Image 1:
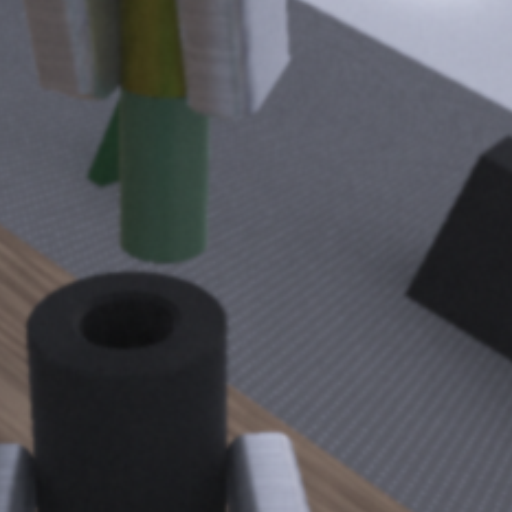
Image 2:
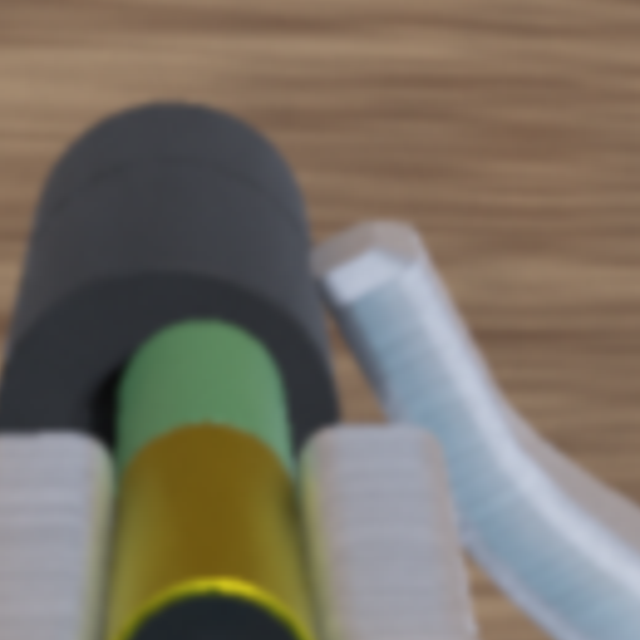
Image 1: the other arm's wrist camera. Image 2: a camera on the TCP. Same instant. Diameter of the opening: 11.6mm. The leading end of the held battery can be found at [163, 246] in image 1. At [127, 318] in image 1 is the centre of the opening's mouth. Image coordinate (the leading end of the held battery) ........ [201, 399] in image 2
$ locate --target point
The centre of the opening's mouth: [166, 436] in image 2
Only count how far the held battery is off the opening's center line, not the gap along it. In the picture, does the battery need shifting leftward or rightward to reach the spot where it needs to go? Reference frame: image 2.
It needs shifting leftward.

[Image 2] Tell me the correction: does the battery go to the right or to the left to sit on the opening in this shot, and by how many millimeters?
To the left, 2 millimeters

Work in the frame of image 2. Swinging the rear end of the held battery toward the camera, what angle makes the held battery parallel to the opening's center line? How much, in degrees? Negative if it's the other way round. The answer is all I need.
-2

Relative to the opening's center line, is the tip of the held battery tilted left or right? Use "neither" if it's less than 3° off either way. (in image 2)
neither

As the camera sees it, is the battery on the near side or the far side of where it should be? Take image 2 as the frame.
the near side

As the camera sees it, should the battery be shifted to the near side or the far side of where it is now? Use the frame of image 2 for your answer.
the far side

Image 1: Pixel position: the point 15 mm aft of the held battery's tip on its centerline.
[164, 128]

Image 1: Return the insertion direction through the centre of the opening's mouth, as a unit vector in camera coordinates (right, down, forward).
[0.01, 0.94, 0.34]

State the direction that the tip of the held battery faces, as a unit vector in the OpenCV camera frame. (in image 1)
[-0.01, 0.95, 0.31]

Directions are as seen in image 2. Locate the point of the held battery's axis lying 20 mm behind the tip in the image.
[205, 510]

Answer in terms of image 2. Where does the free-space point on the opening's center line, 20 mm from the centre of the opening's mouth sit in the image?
[163, 559]

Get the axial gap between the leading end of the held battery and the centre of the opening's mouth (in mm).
8

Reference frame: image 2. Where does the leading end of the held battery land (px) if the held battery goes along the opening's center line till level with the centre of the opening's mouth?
[200, 359]

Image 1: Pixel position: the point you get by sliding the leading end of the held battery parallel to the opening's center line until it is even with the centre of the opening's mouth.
[164, 301]
